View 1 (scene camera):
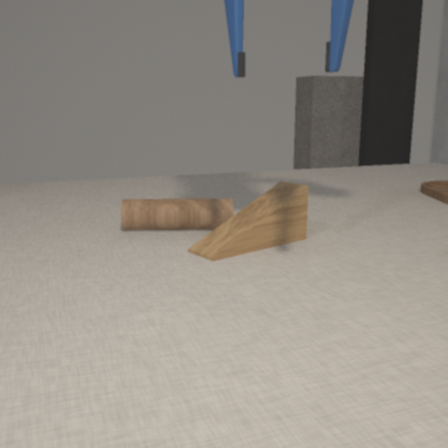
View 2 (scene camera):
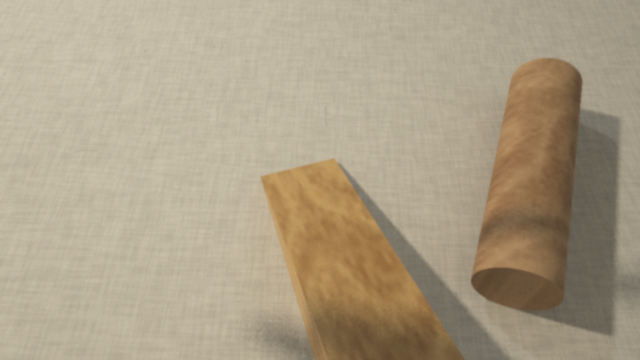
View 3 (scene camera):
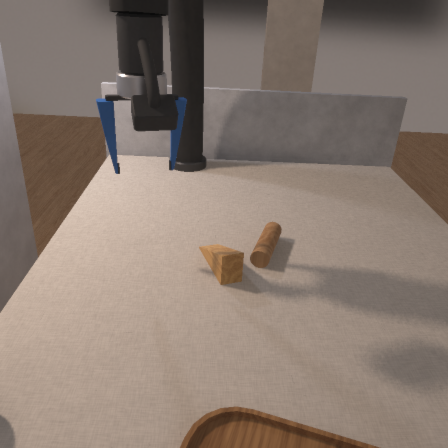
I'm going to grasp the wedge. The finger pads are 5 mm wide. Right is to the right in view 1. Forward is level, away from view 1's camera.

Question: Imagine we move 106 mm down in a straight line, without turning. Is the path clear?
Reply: Yes.
